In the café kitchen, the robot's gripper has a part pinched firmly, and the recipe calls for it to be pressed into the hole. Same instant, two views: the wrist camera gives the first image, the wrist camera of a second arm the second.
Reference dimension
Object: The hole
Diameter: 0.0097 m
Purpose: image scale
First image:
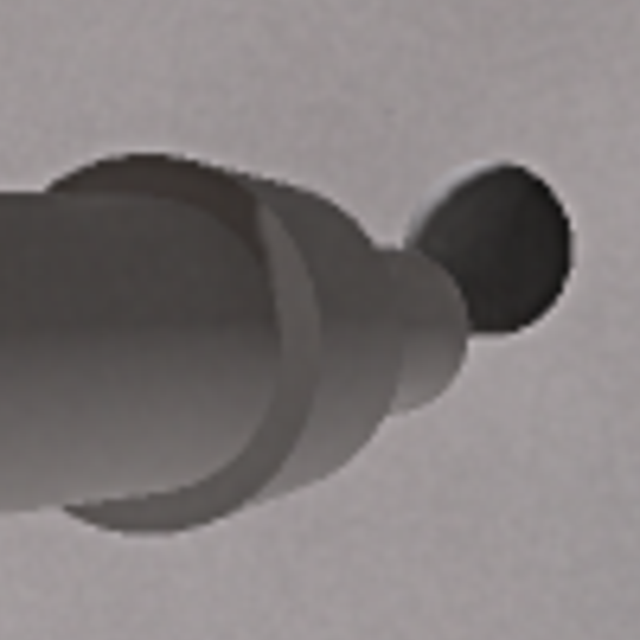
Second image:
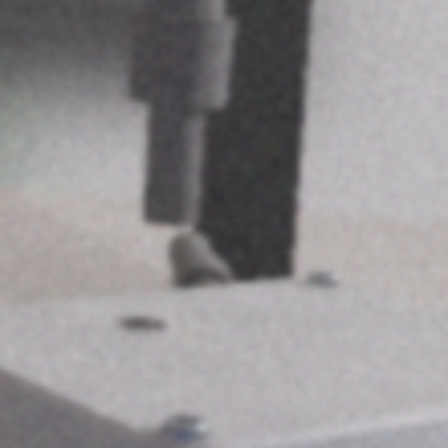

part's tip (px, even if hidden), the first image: (392, 330)
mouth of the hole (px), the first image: (487, 249)
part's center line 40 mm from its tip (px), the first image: (56, 350)
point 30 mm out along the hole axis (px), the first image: (288, 256)
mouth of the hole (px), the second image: (136, 323)
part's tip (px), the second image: (169, 222)
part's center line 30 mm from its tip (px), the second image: (180, 24)
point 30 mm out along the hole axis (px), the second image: (149, 126)
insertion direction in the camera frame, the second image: [-0.07, 1.00, 0.01]
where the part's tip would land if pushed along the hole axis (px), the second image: (162, 325)
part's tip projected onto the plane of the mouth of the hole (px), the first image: (489, 321)
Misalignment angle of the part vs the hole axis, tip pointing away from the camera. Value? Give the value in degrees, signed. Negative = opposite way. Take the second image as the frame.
1
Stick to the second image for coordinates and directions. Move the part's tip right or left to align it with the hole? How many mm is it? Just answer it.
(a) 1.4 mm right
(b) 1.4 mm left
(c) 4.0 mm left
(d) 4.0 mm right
c
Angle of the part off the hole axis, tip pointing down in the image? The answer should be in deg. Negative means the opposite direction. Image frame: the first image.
1
